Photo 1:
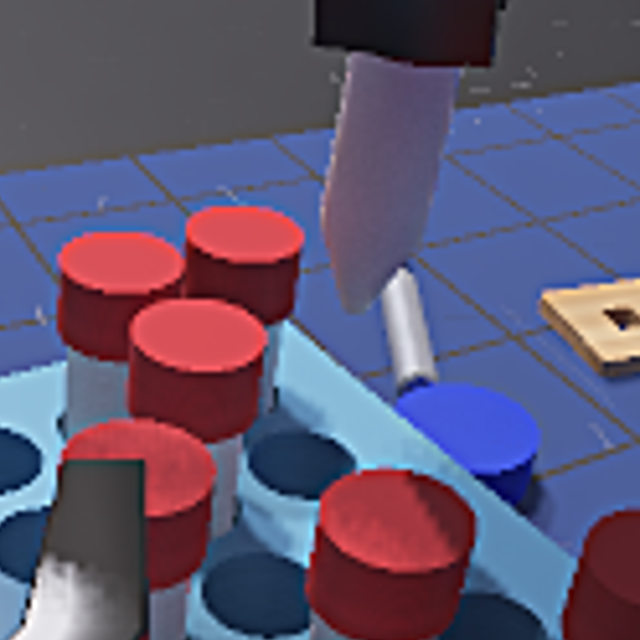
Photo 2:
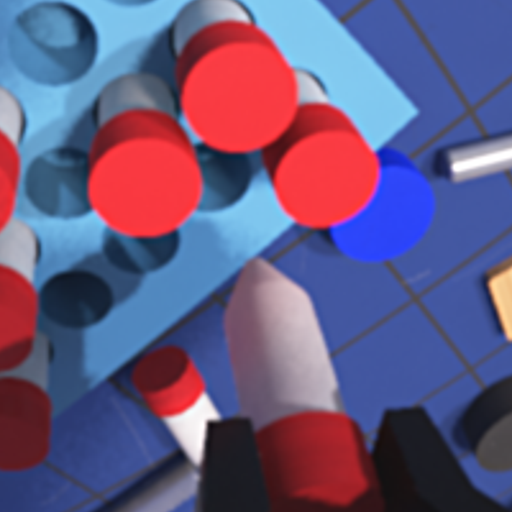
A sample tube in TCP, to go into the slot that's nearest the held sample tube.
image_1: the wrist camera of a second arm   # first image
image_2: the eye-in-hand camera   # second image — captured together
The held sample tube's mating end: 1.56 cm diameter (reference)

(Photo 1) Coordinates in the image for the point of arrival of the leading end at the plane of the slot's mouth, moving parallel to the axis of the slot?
(331, 452)

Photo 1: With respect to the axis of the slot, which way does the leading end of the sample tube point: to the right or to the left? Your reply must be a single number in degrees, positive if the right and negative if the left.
-3

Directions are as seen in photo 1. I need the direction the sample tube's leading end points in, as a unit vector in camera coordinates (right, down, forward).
[-0.12, 0.92, 0.37]

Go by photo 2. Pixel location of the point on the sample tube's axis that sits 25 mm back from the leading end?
(279, 362)

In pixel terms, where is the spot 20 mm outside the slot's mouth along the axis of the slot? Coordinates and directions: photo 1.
(318, 359)

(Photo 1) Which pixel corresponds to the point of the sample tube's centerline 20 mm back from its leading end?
(379, 190)

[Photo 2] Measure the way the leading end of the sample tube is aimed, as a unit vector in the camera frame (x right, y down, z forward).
[-0.01, -0.56, 0.83]

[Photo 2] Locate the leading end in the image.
(254, 265)

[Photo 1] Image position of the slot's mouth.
(303, 464)

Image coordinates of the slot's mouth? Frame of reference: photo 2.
(211, 177)

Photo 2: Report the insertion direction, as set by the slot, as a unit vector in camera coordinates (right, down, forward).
[-0.01, -0.51, 0.86]

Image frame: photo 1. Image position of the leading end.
(353, 307)

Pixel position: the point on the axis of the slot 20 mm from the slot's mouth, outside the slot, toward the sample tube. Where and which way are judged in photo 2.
(225, 227)

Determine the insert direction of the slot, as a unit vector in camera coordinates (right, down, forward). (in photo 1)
[-0.06, 0.93, 0.36]

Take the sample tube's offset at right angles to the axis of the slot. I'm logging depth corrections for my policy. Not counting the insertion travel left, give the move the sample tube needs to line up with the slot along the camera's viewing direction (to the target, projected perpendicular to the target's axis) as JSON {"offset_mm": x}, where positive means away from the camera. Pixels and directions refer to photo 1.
{"offset_mm": -4.2}

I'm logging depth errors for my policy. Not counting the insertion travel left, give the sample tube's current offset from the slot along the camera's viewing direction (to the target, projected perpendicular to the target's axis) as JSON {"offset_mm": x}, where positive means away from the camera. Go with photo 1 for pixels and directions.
{"offset_mm": 4.2}

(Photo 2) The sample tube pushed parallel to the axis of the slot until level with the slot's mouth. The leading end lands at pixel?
(231, 191)

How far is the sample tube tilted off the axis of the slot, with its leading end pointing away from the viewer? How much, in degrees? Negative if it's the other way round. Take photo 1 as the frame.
0

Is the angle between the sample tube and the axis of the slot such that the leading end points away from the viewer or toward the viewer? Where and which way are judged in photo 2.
toward

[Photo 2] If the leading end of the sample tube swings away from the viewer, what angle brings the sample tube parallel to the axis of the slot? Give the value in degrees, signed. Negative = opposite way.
3
